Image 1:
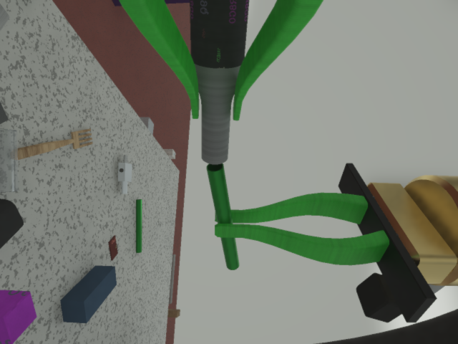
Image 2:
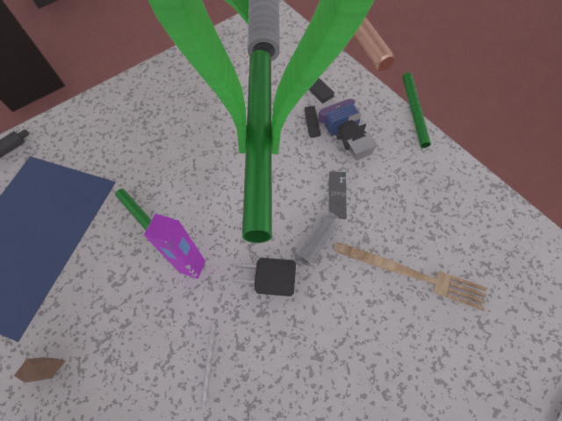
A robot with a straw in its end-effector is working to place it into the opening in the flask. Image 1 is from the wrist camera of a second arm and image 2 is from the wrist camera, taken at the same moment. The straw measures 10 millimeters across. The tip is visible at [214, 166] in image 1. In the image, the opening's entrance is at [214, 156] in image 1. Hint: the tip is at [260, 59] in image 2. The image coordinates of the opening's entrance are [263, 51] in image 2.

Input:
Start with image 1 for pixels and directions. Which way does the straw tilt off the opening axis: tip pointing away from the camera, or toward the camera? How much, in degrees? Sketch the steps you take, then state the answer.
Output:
Tip at [214, 166]
50 mm back along its center line: [226, 227]
If it were straight, that would be at [212, 227]
The difference has a component of 0.3 px toward the camera
At about 1.12 px/mm, that's 0.3 / 1.12 = 0.3 mm
Its back end leans asin(0.3 / 50) = 0° that way
=> 0°
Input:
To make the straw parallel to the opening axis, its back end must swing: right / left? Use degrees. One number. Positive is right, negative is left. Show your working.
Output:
Tip at [214, 166]
50 mm back along its center line: [226, 227]
If it were straight, that would be at [212, 227]
The difference has a component of 13.1 px right
At about 1.5 px/mm, that's 13.1 / 1.5 = 8.7 mm
Its back end leans asin(8.7 / 50) = 10° that way, so its tip points left
=> -10
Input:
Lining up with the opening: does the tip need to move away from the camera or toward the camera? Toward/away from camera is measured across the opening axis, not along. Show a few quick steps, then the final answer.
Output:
Image 1: tip at [214, 166], opening at [214, 156]
Image 2: tip at [260, 59], opening at [263, 51]
Let g be the gap along the axis, d the offset away from image 1's camera, and s the offset to the right in image 1
s ≈ 0.4 mm
In image 1 it looks 5.4 mm out along the axis: 0.83 g - 0.55 d = 5.4
In image 2 it looks -1.5 mm across the axis (right is positive): 1.0 d + 0.01 s = -1.5
Solving: g = 5.5 mm, d = -1.5 mm
=> Away
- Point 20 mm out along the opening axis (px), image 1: [213, 184]
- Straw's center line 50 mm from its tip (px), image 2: [258, 143]
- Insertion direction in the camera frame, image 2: [0.00, -0.94, 0.35]
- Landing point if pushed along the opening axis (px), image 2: [260, 50]
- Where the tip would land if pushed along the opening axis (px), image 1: [215, 158]
